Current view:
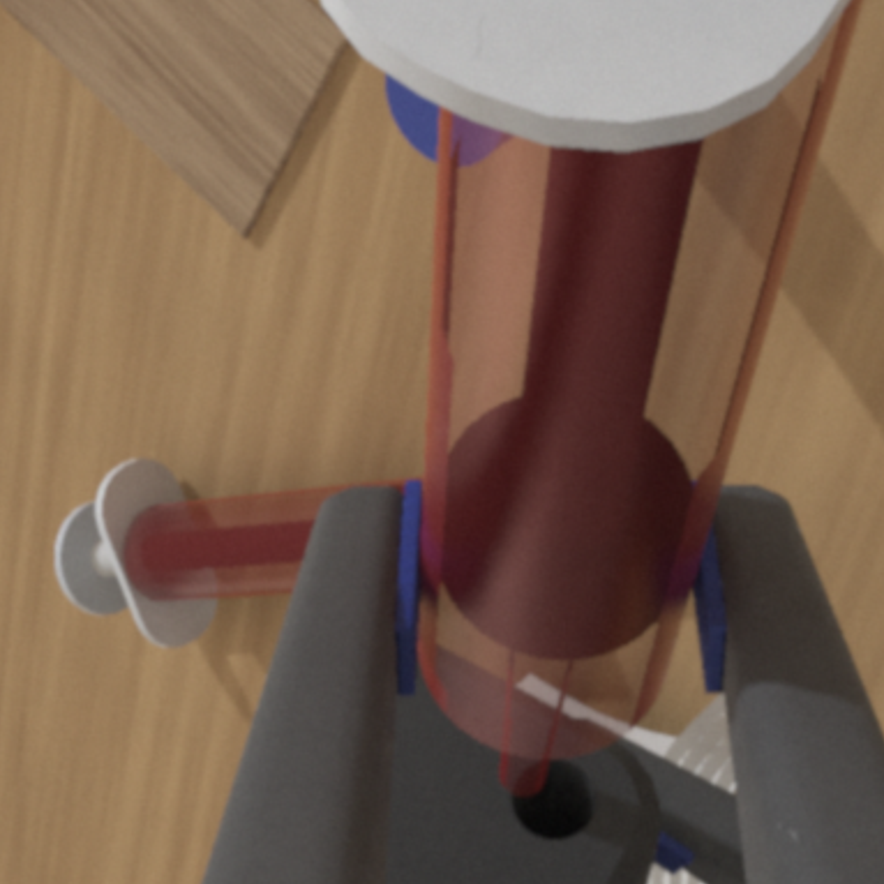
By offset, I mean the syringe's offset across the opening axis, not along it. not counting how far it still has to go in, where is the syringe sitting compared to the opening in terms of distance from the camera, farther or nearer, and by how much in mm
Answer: farther, 1.1 mm
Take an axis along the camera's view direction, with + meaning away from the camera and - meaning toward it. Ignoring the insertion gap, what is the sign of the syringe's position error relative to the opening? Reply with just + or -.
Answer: +
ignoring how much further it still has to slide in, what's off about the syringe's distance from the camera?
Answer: it's too far
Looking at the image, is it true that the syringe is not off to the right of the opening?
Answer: Yes
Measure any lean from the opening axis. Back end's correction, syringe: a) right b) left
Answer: b
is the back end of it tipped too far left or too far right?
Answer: right
